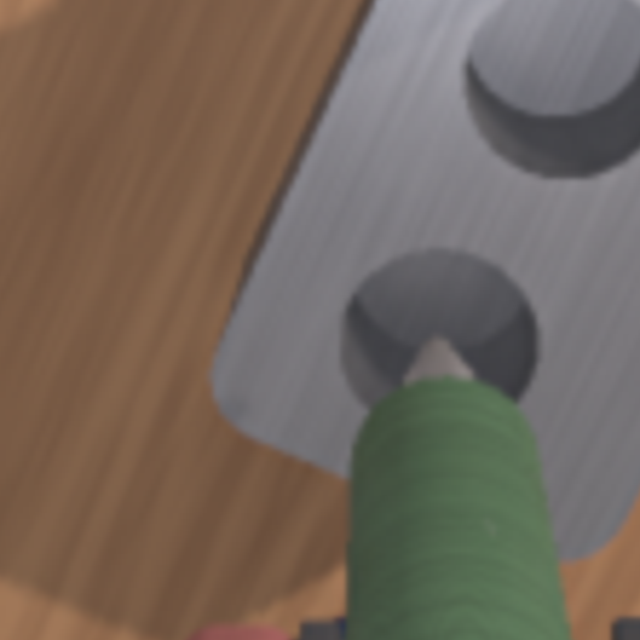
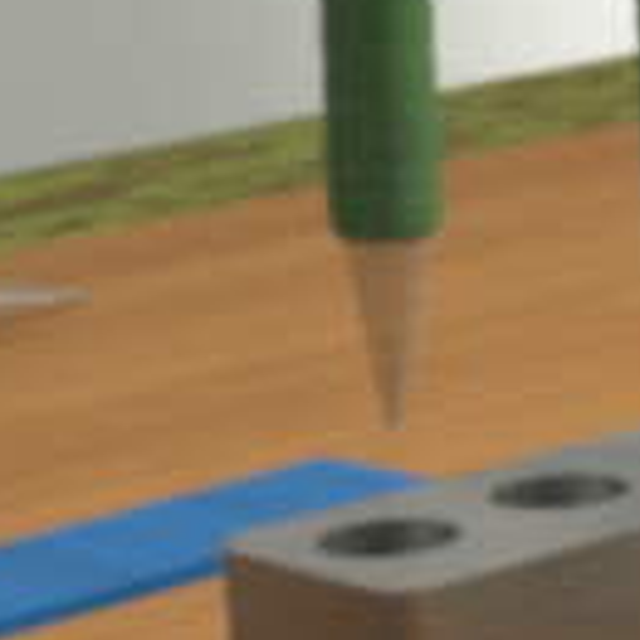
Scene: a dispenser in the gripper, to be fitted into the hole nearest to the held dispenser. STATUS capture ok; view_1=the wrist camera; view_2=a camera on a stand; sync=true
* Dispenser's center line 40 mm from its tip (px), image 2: (378, 55)
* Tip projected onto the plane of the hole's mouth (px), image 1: (438, 300)
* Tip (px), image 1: (436, 350)
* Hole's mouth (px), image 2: (387, 537)
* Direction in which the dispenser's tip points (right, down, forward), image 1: [-0.02, -0.27, 0.96]
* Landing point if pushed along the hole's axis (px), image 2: (403, 529)
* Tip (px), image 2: (395, 423)
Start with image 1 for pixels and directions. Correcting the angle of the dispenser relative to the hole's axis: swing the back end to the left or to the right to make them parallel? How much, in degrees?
Left, 2°
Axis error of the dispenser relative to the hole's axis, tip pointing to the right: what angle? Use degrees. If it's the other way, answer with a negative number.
-2
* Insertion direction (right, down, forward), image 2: [0.07, 0.99, 0.08]
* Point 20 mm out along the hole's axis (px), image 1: (436, 440)
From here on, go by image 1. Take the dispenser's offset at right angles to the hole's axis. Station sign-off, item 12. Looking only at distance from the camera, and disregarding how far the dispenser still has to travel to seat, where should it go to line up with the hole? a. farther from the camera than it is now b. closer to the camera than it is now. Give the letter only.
a
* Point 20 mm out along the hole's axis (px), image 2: (373, 353)
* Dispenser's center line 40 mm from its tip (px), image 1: (453, 591)
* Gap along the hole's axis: 12 mm
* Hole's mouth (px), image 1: (439, 344)
